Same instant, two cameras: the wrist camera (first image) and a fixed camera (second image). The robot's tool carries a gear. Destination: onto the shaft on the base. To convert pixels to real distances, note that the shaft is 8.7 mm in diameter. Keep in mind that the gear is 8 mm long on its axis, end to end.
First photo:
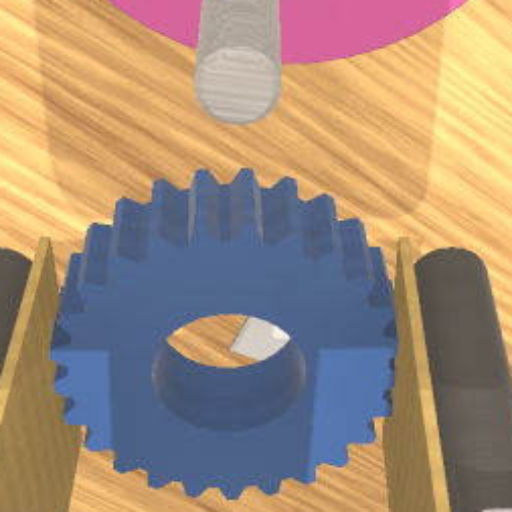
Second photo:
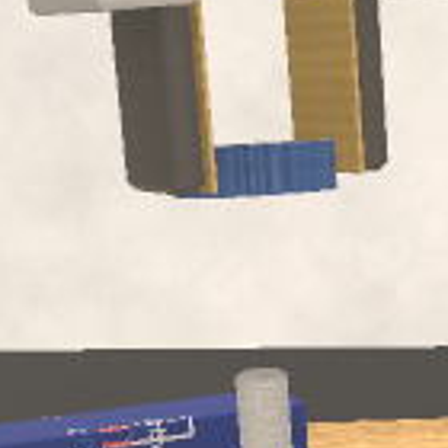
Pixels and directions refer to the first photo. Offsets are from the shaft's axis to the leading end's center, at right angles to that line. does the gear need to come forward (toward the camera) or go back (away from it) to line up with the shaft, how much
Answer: forward, 3.7 mm
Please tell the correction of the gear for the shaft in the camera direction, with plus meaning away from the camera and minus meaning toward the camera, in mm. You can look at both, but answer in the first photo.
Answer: -3.7 mm
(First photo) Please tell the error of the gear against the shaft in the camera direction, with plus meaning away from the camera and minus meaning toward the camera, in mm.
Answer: +3.7 mm
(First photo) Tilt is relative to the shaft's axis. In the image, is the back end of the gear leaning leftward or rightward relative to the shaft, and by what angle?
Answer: Rightward, 2°
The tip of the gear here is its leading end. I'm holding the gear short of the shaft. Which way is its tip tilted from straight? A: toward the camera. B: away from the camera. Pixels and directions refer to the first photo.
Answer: B
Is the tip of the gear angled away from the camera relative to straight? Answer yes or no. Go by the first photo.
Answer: yes
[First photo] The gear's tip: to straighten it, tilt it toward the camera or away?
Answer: Toward, by 2°.
